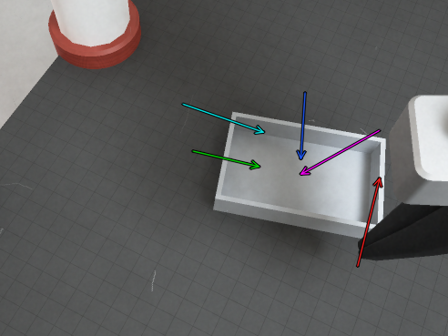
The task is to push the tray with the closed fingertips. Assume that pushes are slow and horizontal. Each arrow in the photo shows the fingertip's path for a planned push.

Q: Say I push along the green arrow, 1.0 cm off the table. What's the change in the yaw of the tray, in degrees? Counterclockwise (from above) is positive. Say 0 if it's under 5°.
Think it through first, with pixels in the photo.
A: The push goes from (192, 151) to (258, 166).
In the photo, it goes mostly right.
The center of mass is at (298, 176).
The push's line passes through the center of mass.
Pushing right, through the center of mass, slides it with almost no turn.
Answer: 0
